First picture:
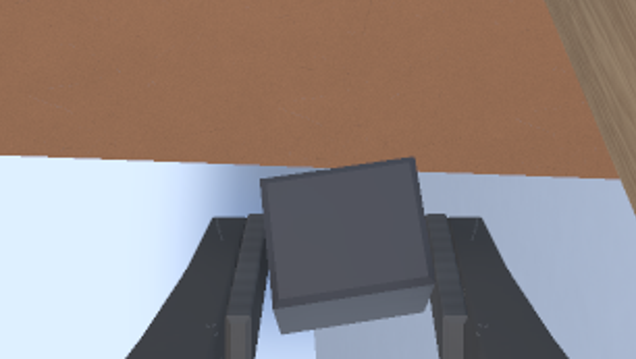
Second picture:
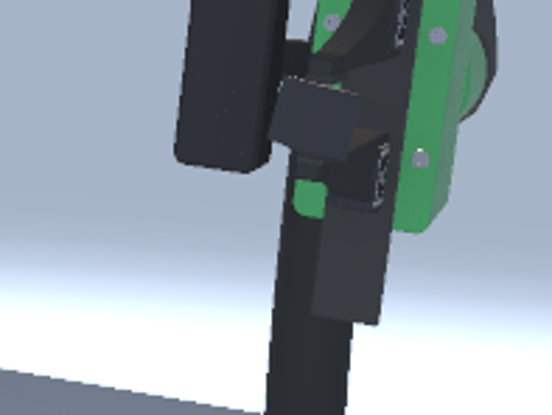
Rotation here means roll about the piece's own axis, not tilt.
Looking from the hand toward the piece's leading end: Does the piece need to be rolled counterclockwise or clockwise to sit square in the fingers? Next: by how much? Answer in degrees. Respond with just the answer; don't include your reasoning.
Clockwise, 8°

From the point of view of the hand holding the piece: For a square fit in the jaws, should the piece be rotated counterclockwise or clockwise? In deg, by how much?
Clockwise, 8°

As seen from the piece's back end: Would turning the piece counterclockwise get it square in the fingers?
No

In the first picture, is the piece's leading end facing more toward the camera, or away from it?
Away

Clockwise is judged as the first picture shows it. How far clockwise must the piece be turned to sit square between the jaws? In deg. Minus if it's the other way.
8
